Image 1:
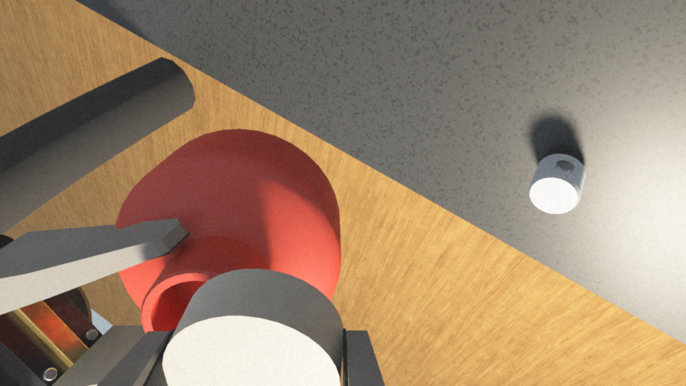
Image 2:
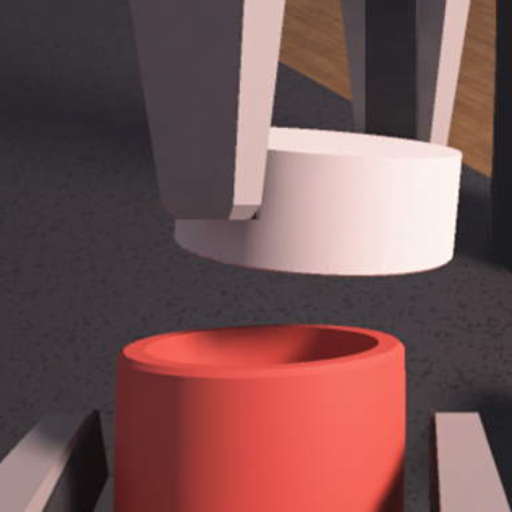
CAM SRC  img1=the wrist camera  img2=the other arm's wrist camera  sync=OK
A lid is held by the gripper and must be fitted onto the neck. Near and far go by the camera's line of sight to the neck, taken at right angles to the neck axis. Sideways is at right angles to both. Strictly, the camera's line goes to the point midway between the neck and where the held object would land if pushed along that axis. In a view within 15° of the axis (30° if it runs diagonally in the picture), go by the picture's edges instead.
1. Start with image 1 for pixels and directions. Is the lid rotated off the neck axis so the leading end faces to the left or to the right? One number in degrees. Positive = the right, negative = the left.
1

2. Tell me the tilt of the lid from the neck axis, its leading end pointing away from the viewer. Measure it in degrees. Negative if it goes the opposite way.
-9

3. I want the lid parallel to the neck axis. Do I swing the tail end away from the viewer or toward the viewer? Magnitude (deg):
toward, 9°

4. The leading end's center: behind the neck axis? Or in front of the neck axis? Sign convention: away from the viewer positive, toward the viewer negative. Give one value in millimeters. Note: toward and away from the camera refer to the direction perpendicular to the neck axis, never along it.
-12.1
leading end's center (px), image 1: [265, 329]
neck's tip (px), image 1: [201, 322]
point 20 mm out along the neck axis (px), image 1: [175, 380]
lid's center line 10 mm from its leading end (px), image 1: [255, 364]
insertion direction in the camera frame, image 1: [-0.02, -0.37, 0.93]
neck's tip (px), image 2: [264, 343]
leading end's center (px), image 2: [315, 243]
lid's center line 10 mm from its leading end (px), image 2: [321, 171]
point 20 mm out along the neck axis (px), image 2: [265, 167]
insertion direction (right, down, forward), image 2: [0.00, 1.00, -0.08]
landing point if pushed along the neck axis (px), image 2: [315, 319]
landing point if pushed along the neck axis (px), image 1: [271, 303]
